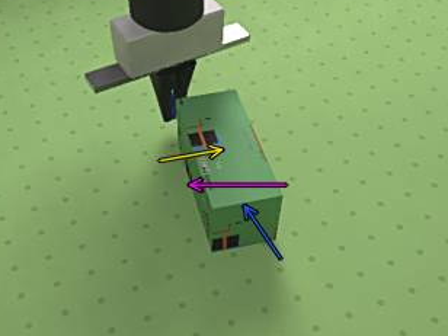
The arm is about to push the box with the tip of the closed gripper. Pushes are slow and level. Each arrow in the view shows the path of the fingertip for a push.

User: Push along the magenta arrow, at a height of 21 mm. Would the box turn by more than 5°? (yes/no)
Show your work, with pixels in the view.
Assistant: The push goes from (285, 184) to (190, 184).
In the view, it goes mostly left.
The center of mass is at (224, 167).
The push's line passes below the center of mass.
Pushing left, below the center of mass, turns it clockwise.
Answer: yes
